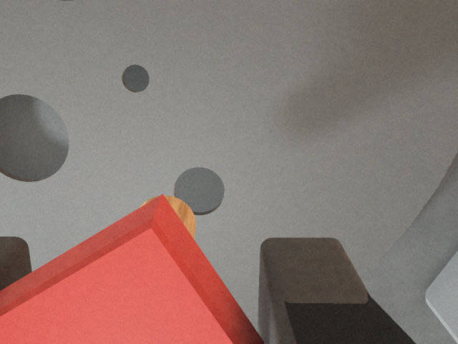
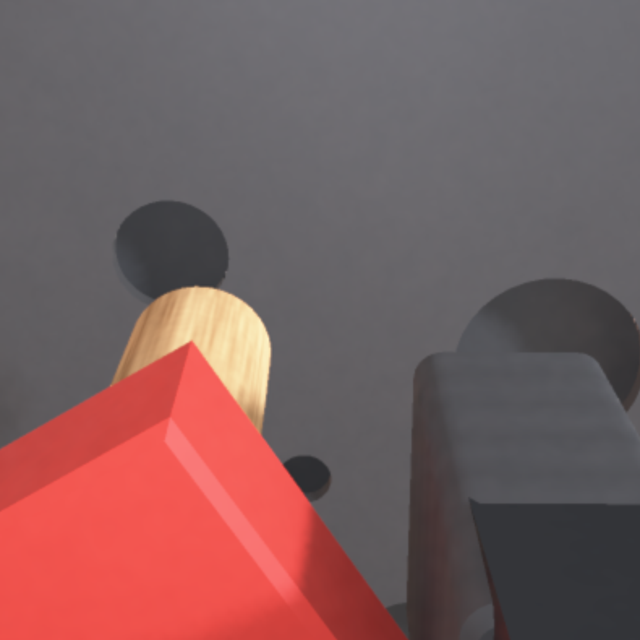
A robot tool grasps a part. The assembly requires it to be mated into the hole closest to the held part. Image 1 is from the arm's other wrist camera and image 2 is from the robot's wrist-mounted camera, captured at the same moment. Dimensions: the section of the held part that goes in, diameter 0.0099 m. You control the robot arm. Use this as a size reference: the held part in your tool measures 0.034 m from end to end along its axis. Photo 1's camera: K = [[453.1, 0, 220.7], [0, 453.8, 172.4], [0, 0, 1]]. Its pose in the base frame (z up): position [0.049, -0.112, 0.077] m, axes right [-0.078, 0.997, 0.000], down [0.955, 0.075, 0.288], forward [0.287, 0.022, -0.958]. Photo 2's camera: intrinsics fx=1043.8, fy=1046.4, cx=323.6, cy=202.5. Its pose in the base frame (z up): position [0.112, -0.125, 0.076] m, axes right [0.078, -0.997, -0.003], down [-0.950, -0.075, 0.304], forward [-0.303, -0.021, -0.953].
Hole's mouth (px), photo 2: (170, 256)
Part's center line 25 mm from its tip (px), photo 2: (138, 589)
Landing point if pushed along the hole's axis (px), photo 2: (224, 262)
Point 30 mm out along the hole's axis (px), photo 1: (188, 264)
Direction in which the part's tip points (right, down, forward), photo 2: [0.01, -0.32, 0.95]
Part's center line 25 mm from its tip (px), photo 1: (138, 313)
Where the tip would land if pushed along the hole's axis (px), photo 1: (175, 189)
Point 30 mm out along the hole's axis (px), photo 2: (97, 435)
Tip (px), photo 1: (165, 224)
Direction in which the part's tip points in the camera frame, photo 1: [0.00, -0.27, 0.96]
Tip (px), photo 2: (200, 351)
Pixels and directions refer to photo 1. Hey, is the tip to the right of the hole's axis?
No
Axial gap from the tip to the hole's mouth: 17.6 mm
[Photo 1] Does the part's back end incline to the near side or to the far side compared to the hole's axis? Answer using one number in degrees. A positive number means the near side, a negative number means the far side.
+1
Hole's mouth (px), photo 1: (199, 191)
